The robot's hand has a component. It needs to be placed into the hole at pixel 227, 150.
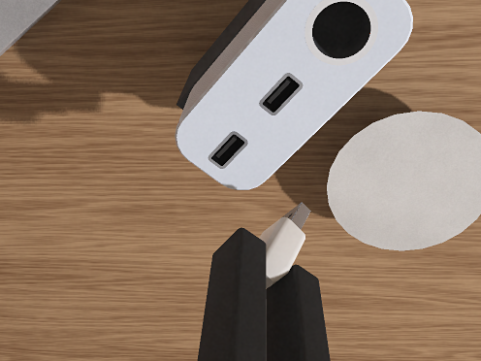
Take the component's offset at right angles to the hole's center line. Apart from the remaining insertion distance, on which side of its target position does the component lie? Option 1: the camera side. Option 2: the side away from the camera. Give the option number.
2
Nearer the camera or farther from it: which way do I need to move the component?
Nearer the camera.
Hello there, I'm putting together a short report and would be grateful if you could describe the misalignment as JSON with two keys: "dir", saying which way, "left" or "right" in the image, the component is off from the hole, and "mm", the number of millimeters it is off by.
{"dir": "right", "mm": 23.8}
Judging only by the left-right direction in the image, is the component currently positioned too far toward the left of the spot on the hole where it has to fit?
No
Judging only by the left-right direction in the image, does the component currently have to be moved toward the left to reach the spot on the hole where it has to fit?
Yes
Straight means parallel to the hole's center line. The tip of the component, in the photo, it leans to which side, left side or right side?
right
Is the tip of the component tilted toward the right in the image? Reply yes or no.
yes
